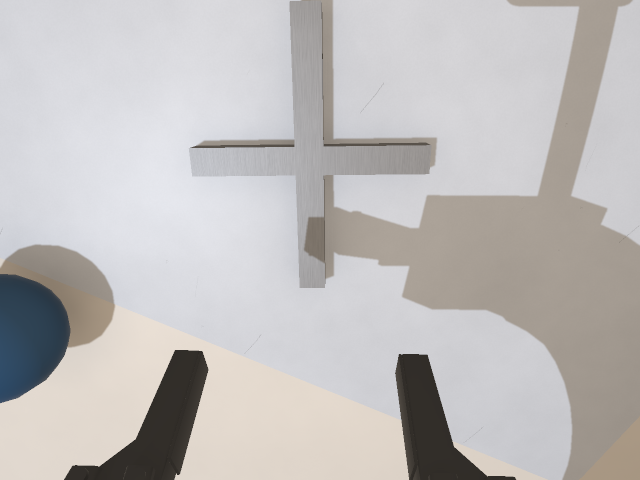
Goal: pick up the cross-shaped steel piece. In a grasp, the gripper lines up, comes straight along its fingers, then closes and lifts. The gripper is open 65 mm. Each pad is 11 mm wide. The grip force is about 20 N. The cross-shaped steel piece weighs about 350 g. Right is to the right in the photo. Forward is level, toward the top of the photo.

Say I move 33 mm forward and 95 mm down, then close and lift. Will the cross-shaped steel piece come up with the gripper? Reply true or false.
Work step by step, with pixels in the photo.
Open fingertips: [252, 199] and [373, 200]
Their height above the table: 9 mm
Way in: clear.
The fingers overlap it by 5 mm from their tips.
Width at the pads: 14 mm
Once gripped, the pads press on it head-on.
Weight: about 350 g
Center of mass: [309, 159]
The pads can hold that.
Answer: true

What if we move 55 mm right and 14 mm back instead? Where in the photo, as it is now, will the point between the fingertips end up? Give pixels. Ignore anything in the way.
[460, 398]

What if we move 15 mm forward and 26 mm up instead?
[292, 375]

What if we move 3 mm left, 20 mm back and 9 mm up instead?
[290, 427]

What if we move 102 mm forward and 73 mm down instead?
[309, 54]
